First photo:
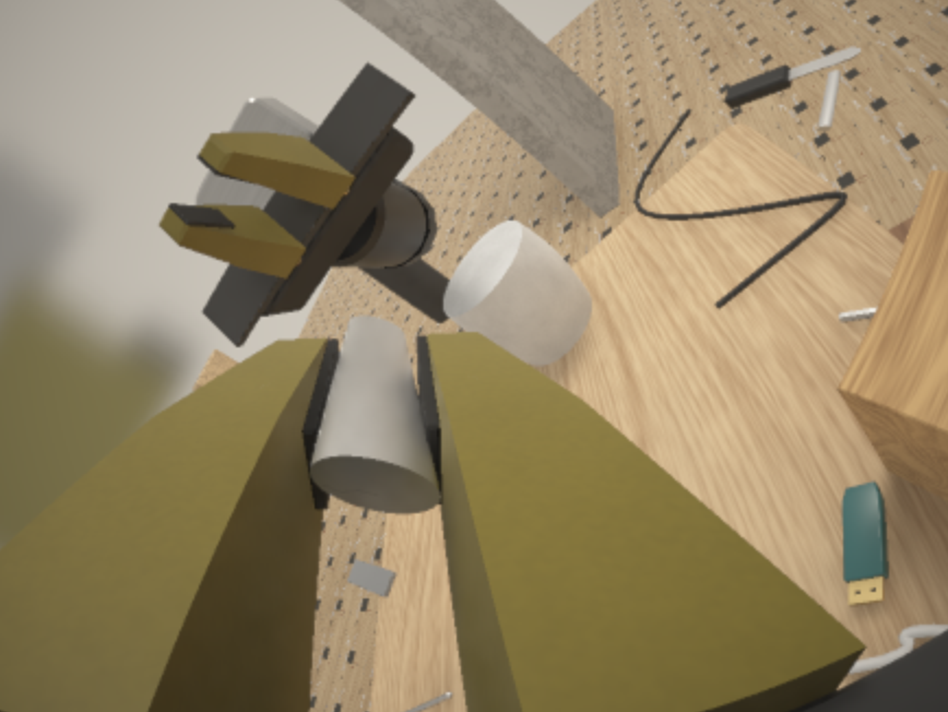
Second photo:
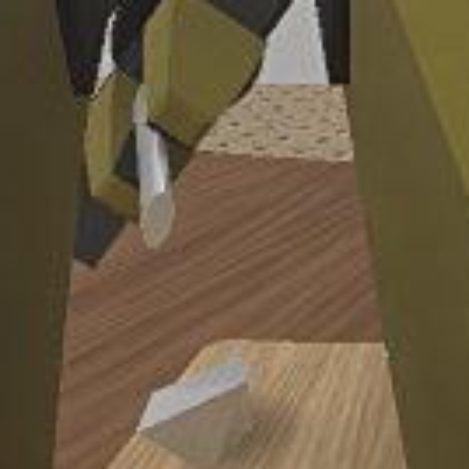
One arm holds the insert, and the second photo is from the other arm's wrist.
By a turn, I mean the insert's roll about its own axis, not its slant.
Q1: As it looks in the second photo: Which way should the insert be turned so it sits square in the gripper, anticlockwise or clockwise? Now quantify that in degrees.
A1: Clockwise, 19°

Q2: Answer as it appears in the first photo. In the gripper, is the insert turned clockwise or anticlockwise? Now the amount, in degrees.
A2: Clockwise, 19°

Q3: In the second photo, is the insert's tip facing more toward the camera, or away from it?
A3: Toward
